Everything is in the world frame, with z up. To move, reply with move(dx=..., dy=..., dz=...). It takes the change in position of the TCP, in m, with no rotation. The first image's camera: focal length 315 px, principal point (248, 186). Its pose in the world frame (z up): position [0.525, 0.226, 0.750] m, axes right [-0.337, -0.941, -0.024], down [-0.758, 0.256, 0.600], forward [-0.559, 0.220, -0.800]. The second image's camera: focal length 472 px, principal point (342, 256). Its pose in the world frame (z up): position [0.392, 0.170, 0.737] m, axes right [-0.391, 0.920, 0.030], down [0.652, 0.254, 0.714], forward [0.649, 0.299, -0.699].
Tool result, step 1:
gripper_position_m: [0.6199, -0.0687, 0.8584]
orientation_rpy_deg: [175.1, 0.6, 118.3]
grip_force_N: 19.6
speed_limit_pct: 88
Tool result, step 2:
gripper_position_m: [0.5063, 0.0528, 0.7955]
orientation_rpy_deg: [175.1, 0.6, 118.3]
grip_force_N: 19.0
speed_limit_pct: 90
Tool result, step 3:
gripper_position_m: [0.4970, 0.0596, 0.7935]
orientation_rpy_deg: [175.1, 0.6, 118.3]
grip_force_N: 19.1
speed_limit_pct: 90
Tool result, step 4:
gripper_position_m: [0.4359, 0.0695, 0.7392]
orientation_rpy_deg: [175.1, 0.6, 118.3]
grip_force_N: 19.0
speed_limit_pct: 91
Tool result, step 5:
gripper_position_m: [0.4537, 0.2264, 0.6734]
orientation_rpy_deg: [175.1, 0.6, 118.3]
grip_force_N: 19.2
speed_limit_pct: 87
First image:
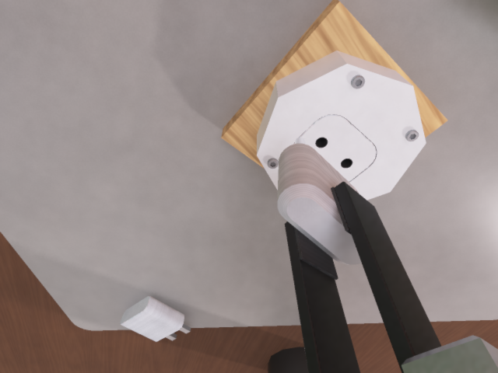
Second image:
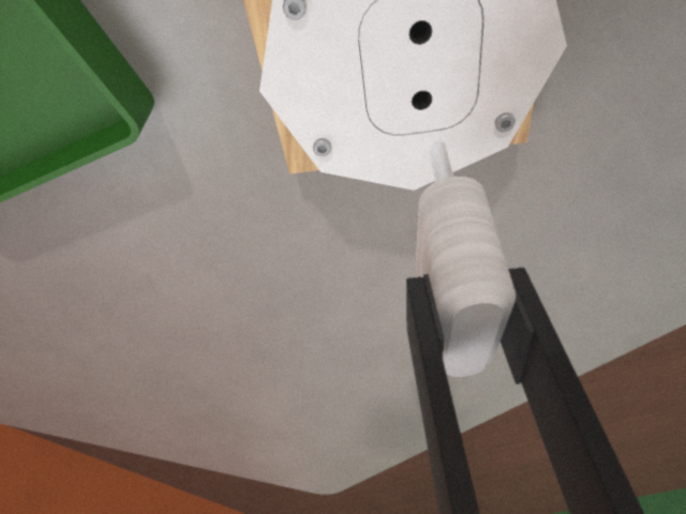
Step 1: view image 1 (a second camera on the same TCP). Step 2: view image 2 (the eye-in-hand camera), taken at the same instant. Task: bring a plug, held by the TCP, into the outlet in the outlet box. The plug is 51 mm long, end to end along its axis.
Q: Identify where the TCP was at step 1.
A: [0.6199, -0.0687, 0.8584]

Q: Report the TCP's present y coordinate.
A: 0.2264 m

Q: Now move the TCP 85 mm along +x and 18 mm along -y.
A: move(dx=0.0850, dy=-0.0180, dz=0.0000)
